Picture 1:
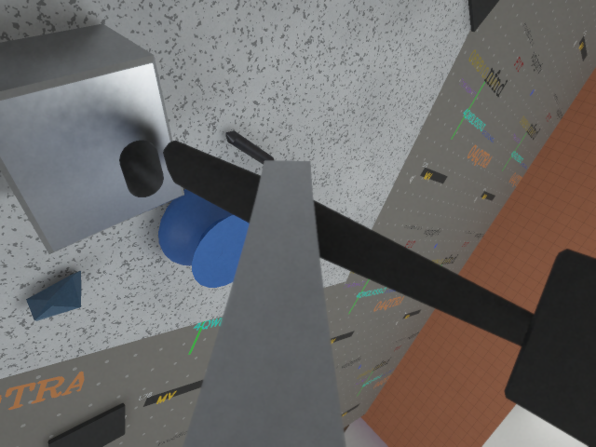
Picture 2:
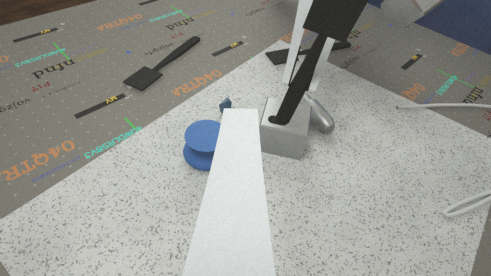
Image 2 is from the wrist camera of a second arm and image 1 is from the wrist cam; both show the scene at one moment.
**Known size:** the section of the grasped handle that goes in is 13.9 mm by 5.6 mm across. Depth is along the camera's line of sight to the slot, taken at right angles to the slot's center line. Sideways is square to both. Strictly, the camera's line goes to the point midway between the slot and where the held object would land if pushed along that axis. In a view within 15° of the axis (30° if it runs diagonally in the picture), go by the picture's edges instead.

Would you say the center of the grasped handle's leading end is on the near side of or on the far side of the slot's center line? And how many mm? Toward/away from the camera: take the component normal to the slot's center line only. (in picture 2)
near side, 7.2 mm
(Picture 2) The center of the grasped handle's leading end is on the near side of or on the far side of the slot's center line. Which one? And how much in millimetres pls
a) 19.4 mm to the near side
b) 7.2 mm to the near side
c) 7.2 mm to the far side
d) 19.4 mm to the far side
b
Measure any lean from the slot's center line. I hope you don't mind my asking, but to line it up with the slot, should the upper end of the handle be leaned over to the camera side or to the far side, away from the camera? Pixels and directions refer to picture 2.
Far side
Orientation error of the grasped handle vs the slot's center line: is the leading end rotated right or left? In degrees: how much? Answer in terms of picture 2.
left, 9°
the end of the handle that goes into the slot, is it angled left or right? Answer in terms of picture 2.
left
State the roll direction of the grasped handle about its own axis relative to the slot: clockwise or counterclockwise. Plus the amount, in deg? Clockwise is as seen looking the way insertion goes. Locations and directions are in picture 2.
clockwise, 2°
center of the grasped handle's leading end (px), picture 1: (170, 159)
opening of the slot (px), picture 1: (142, 170)
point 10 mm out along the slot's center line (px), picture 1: (157, 185)
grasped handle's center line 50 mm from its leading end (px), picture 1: (288, 216)
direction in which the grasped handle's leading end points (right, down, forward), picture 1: [-0.72, -0.34, 0.60]
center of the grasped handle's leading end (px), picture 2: (281, 122)
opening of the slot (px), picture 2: (277, 120)
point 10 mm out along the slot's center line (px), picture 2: (279, 112)
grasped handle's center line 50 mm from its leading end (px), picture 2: (298, 85)
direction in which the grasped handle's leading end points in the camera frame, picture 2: [-0.19, 0.54, 0.82]
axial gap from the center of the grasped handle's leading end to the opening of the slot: 5.3 mm
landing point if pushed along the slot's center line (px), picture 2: (280, 126)
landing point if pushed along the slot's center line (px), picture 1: (162, 152)
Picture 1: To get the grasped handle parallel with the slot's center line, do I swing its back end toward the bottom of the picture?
yes
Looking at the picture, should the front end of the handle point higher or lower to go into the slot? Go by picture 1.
higher
